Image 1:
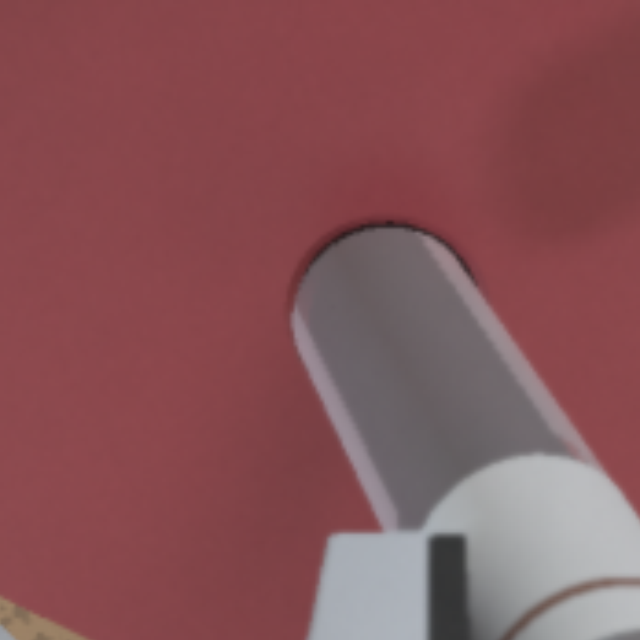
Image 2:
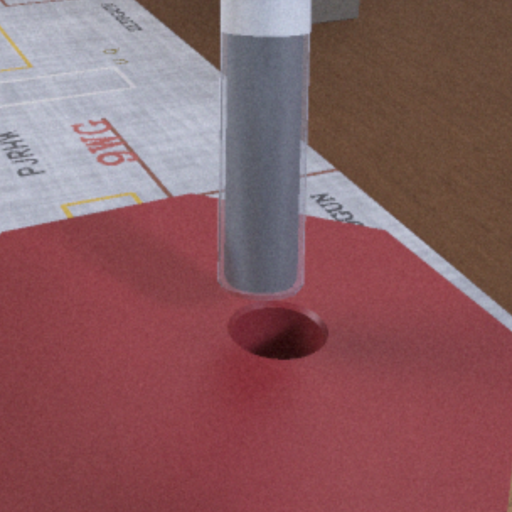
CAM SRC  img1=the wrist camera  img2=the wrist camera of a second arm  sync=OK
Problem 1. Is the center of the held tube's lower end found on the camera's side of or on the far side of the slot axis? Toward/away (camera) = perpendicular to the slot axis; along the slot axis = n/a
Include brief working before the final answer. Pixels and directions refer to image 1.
Image 1: tip at [380, 309], slot at [388, 314]
Image 2: tip at [260, 287], slot at [277, 329]
Let g be the gap along the axis, d the offset away from image 1's camera, and s the offset to the right in image 1
s ≈ -0.6 mm
In image 1 it looks -0.3 mm out along the axis: 0.35 g + 0.94 d + 0.01 s = -0.3
In image 2 it looks 5.9 mm out along the axis: 0.82 g + 0.13 d + 0.55 s = 5.9
Solving: g = 8.1 mm, d = -3.3 mm
Final answer: camera's side

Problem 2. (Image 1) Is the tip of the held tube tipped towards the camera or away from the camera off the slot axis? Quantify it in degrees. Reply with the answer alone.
towards, 1°

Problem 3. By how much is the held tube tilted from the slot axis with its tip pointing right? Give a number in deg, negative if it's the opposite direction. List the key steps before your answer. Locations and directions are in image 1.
Tip at [380, 309]
30 mm back along its center line: [486, 492]
If it were straight, that would be at [368, 485]
The difference has a component of 117.9 px right
At about 16.85 px/mm, that's 117.9 / 16.85 = 7.0 mm
Its back end leans asin(7.0 / 30) = 13° that way, so its tip points left
Final answer: -13
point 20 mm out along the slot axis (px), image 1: [382, 417]
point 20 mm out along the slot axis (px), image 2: [285, 214]
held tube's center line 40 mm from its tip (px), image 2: [265, 23]
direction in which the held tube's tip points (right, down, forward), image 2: [-0.01, 0.99, 0.14]
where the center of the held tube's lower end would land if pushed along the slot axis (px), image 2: [257, 332]
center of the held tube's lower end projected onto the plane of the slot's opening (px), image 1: [382, 272]
